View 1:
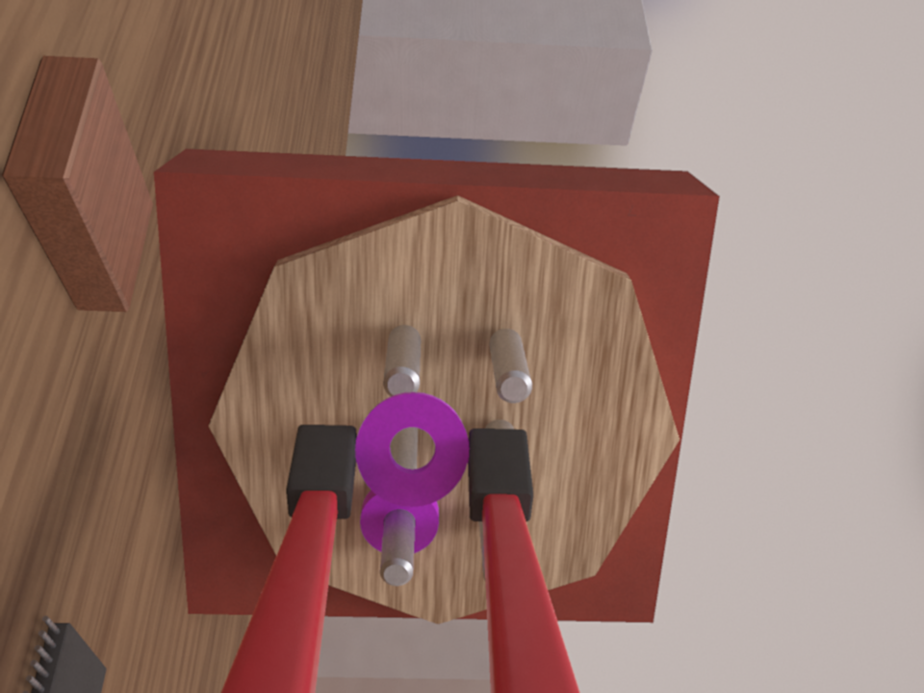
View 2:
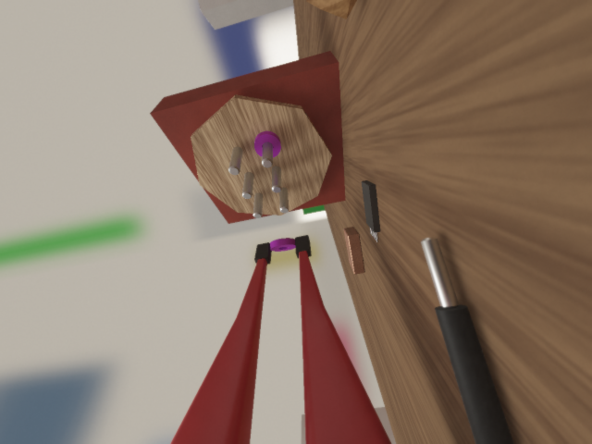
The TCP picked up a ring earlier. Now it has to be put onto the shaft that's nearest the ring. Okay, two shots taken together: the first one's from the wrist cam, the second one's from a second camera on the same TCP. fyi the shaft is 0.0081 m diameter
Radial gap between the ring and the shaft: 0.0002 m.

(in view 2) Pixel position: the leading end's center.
x=282, y=241
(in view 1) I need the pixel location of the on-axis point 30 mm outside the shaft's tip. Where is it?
x=396, y=449
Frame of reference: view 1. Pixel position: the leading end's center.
x=412, y=446
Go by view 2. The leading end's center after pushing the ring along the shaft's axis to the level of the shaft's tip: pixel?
x=281, y=212
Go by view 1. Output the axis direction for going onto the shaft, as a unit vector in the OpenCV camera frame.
[-0.03, -0.38, 0.92]
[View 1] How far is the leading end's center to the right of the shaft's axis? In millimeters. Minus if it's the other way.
3.1
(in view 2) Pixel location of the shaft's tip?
x=284, y=210
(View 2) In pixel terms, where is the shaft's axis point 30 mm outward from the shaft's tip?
x=286, y=237
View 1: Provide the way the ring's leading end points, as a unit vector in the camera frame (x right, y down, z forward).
[-0.06, -0.02, 1.00]
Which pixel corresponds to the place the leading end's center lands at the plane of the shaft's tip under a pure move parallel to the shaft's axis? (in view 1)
x=415, y=378
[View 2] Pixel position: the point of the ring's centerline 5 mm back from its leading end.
x=283, y=247
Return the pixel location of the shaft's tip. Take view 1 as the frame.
x=401, y=385
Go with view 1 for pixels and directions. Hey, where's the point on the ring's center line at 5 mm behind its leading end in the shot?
x=412, y=450
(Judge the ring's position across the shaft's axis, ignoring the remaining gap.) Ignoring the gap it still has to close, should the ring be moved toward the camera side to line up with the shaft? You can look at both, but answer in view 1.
No
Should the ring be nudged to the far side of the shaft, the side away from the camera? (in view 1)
Yes
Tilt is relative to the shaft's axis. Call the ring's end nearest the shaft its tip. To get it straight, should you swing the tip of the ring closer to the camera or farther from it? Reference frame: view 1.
closer
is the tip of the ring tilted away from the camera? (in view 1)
yes
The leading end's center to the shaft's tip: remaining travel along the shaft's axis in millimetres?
32.1 mm
